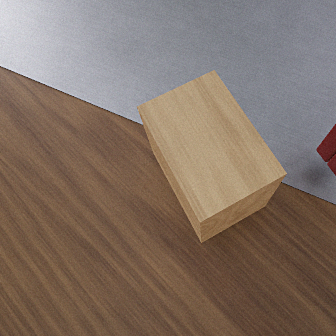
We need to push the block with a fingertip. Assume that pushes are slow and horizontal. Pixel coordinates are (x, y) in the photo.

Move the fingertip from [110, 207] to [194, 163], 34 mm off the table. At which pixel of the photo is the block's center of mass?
[207, 161]

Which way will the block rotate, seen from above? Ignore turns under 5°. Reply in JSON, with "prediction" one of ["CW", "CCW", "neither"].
{"prediction": "neither"}
